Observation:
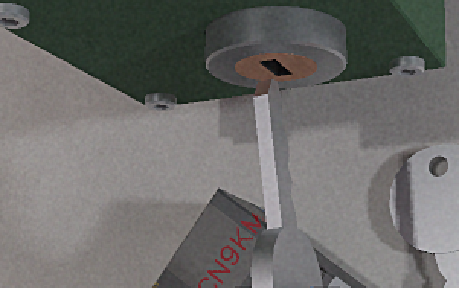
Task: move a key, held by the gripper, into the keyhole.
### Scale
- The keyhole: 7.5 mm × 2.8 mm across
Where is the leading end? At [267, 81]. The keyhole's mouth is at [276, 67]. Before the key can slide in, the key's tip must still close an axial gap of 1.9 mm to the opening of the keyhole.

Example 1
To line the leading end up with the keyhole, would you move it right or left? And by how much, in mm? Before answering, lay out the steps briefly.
Leading end at [267, 81], keyhole at [276, 67]
Gap along the axis ≈ 1.9 mm
Pushed straight in, it lands at [267, 70]
Its miss has a component of 8.4 px left
Scale that way ≈ 6.28 px/mm
Offset = 8.4 / 6.28 = 1.3 mm
Answer: 1.3 mm right
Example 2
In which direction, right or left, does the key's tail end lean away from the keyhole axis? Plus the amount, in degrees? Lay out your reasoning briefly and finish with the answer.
Leading end at [267, 81]
30 mm back along its center line: [287, 267]
If it were straight, that would be at [268, 267]
The difference has a component of 18.6 px right
At about 6.35 px/mm, that's 18.6 / 6.35 = 2.9 mm
Its tail end leans asin(2.9 / 30) = 6° that way, so its leading end points left
Answer: 6° right
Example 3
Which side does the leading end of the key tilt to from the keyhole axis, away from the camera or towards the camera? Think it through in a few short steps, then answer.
If it were straight, the key would be seen about 72° from end-on
It's seen about 75° from end-on
Its tail end leans 75 - 72 = 3° away from the camera, so its leading end points towards the camera
Answer: Towards
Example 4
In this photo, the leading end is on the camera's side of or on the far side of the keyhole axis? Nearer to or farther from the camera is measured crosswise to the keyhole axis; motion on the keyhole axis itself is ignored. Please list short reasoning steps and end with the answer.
Leading end at [267, 81], keyhole at [276, 67]
Gap along the axis ≈ 1.9 mm
Pushed straight in, it lands at [267, 70]
Its miss has a component of 2.3 px away from the camera
Scale that way ≈ 2.12 px/mm
Offset = 2.3 / 2.12 = 1.1 mm
Answer: Far side
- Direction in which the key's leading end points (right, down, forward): [-0.10, -0.99, 0.04]
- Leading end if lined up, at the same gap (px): [276, 79]
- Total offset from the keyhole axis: 1.7 mm
